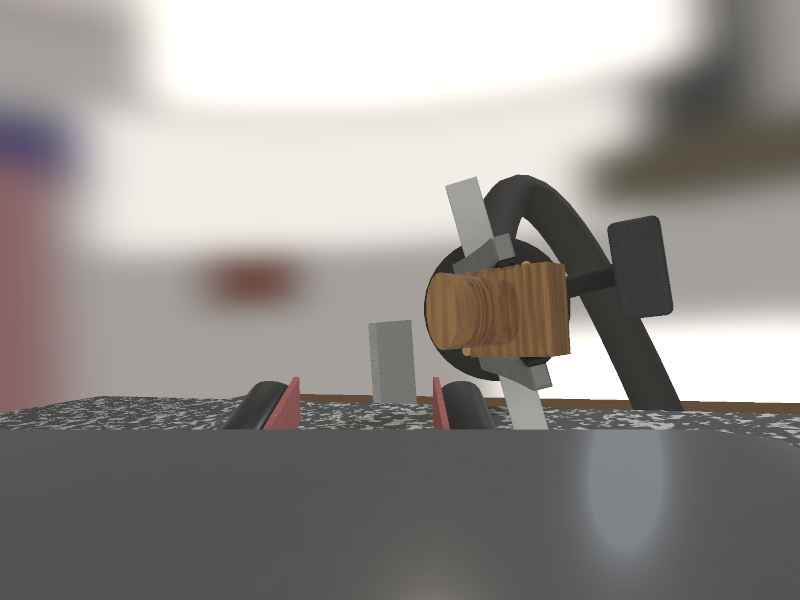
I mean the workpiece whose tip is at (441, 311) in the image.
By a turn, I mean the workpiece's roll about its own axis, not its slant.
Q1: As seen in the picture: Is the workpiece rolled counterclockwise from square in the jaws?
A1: No

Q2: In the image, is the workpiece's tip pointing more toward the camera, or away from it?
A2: Toward
